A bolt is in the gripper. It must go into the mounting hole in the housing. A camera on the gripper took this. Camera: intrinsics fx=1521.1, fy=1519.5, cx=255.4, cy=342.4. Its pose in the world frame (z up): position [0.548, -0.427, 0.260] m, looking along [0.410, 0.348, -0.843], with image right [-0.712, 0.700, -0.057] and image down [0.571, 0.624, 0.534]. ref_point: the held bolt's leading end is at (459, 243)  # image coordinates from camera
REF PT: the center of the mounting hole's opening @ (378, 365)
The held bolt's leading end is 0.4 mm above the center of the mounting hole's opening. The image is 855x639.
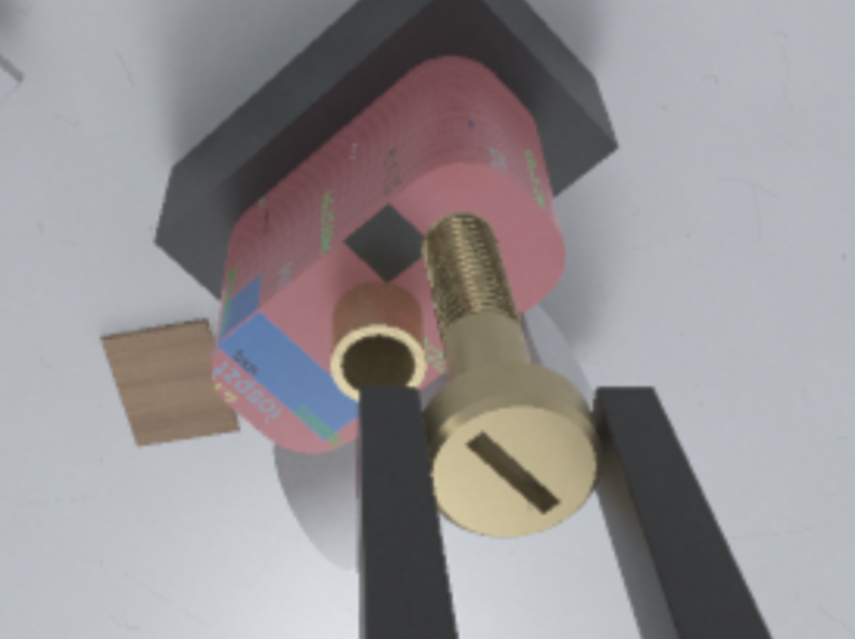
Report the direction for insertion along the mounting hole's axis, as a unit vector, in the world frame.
[0.00, 0.00, -1.00]
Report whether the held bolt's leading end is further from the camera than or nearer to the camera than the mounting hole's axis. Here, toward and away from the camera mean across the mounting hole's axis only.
Nearer
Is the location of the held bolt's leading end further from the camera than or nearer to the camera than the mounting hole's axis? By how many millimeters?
Nearer, 18.9 mm
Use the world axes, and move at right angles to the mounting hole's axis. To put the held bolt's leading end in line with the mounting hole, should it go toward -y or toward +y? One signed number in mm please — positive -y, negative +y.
-7.4
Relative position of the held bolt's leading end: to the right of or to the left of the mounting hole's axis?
Right
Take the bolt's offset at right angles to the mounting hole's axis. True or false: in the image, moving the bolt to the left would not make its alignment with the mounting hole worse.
True
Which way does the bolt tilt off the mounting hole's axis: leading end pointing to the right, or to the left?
Left
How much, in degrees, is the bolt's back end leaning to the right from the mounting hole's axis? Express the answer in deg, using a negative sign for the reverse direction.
+3.3
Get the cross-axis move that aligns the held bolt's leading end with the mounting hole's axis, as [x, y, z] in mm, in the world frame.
[21.1, 7.4, 0.0]
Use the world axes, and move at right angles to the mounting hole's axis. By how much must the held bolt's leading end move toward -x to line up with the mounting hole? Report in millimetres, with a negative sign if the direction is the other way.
-21.1
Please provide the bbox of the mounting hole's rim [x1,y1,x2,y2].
[340, 334, 415, 396]
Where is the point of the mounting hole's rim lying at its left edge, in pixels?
(340, 368)
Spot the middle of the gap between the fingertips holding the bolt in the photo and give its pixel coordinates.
(503, 424)
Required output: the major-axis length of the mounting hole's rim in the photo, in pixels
75 px
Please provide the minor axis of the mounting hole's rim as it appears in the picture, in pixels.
62 px
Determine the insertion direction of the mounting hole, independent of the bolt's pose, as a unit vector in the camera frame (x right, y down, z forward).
[0.06, -0.53, 0.84]
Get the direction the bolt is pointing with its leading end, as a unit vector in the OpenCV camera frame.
[0.00, -0.53, 0.85]
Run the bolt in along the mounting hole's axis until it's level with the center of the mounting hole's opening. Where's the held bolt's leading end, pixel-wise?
(458, 241)
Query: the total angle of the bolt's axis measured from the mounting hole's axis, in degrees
3.3°
